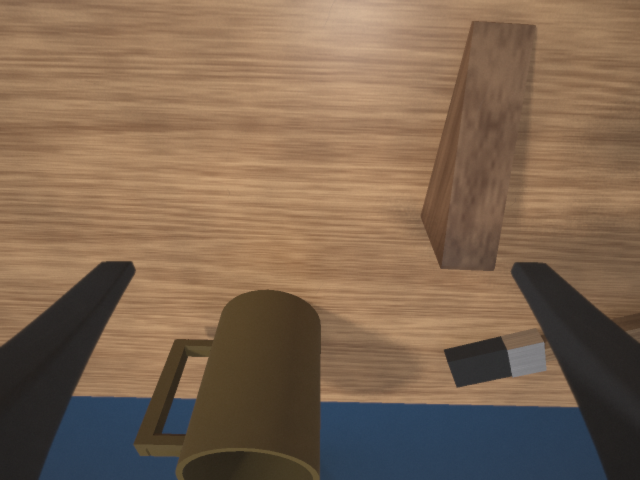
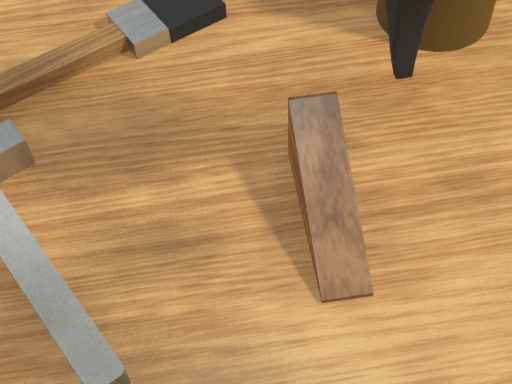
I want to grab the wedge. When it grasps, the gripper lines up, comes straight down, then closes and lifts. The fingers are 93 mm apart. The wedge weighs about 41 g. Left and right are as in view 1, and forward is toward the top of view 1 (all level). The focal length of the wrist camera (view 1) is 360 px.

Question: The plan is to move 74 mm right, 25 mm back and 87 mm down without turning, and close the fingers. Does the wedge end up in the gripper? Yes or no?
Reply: Yes

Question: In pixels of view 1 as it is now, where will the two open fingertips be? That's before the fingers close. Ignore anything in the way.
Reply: (379, 184) and (574, 185)

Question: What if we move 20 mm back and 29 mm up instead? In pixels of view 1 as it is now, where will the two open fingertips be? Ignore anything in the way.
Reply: (108, 424) and (537, 427)

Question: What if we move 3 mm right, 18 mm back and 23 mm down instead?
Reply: (190, 262) and (475, 263)

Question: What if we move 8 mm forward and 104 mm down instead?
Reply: (222, 102) and (423, 102)

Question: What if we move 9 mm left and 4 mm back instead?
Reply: (102, 278) and (469, 279)

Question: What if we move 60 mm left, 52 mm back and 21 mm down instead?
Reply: (44, 331) and (287, 332)

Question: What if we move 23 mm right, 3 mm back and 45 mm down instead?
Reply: (256, 186) and (522, 187)

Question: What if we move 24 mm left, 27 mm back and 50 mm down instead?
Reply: (146, 233) and (377, 233)
